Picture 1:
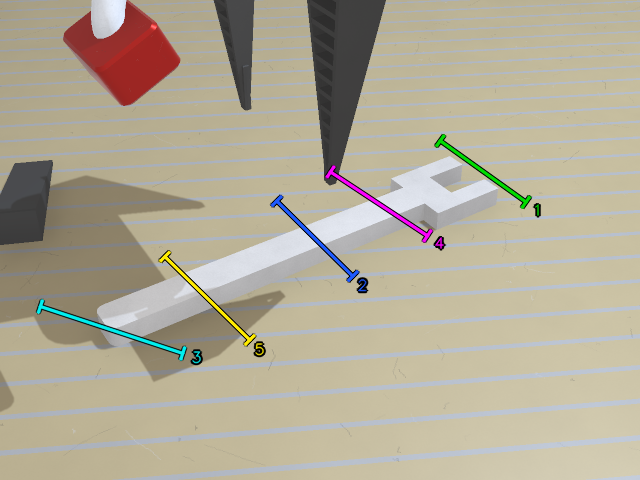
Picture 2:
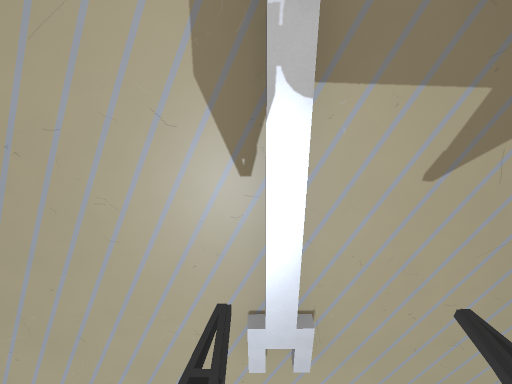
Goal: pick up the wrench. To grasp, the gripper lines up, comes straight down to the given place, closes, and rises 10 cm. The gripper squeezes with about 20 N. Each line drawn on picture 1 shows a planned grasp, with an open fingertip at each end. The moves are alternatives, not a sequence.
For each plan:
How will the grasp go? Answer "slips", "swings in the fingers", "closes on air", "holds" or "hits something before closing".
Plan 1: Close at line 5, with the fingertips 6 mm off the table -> swings in the fingers
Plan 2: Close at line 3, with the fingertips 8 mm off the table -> slips
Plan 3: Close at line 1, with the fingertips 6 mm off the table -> closes on air
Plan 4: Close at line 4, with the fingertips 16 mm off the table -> closes on air
